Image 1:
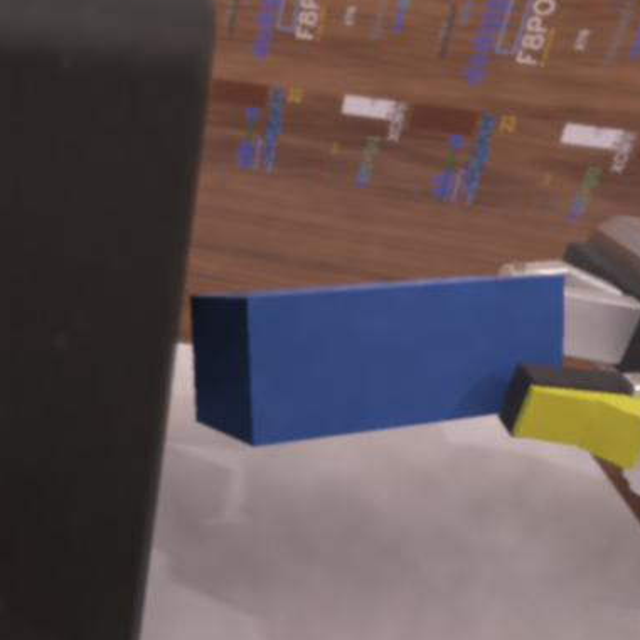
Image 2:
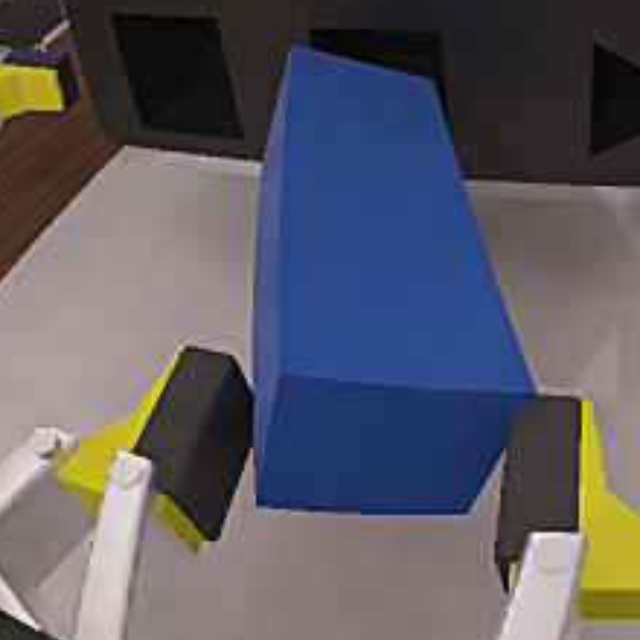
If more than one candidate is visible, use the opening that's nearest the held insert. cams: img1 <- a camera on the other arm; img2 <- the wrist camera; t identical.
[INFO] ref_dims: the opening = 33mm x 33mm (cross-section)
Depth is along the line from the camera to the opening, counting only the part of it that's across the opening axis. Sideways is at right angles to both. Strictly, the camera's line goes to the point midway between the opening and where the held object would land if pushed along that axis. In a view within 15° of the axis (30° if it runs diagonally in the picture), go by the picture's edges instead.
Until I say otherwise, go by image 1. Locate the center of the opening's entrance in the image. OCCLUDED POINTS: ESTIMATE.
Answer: (155, 350)
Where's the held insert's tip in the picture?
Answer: (219, 365)
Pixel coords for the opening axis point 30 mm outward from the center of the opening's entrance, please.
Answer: (280, 363)
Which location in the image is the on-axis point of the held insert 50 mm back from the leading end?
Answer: (400, 347)
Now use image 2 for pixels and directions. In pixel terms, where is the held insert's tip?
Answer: (344, 125)
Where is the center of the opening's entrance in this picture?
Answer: (380, 92)
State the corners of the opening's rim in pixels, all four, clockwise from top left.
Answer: (307, 27), (440, 32), (451, 152), (328, 143)
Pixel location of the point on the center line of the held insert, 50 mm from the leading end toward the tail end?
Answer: (358, 282)
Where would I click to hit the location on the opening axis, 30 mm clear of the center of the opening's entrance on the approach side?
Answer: (339, 166)
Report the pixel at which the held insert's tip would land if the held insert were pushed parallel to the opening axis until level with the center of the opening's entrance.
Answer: (364, 91)
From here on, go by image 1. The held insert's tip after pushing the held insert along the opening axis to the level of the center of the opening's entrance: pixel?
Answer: (155, 359)
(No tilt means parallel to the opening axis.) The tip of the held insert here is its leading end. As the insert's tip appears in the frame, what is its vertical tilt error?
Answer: Tip tilted down
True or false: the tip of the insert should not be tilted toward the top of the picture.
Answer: False
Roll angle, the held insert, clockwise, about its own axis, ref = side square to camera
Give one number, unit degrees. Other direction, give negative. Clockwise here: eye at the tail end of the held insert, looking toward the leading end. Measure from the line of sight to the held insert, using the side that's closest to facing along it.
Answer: -8
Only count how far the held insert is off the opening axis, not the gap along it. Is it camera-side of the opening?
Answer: Yes.
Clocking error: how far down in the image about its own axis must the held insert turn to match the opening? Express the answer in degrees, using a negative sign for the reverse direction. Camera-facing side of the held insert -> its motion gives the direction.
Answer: 24
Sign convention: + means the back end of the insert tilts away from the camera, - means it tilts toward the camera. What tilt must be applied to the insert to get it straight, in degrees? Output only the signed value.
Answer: -18
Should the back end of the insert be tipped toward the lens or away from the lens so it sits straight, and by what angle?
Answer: Toward the lens, 18°
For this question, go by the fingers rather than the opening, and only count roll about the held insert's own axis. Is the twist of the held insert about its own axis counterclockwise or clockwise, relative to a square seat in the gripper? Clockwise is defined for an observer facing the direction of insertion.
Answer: Clockwise
